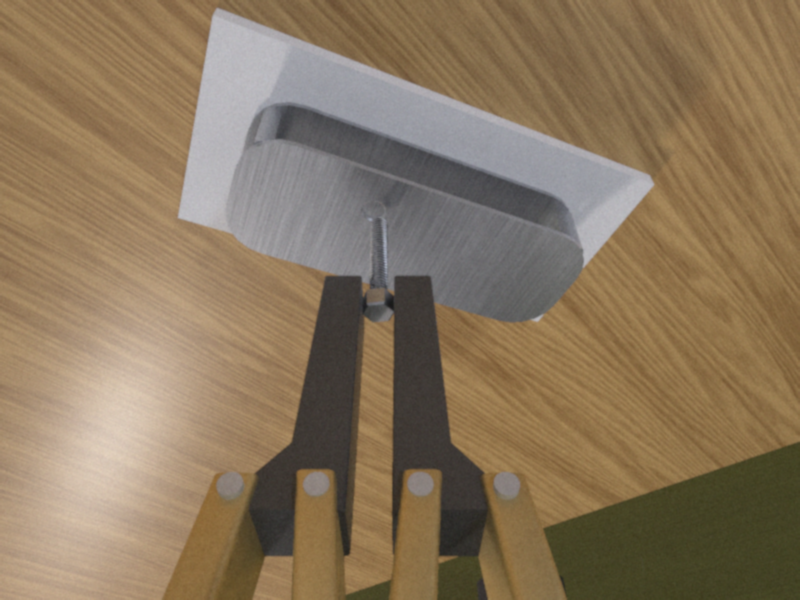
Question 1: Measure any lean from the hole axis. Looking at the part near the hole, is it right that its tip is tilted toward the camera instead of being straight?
Yes
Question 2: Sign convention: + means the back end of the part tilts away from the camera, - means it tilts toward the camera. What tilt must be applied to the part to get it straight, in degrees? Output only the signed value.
-3
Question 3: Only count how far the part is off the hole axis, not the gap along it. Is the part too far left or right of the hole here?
right
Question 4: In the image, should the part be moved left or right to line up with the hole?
Left
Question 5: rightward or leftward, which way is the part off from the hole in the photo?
rightward
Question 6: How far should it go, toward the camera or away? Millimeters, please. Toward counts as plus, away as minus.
+1.8 mm
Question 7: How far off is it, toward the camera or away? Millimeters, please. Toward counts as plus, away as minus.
-1.8 mm
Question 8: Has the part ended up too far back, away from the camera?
Yes
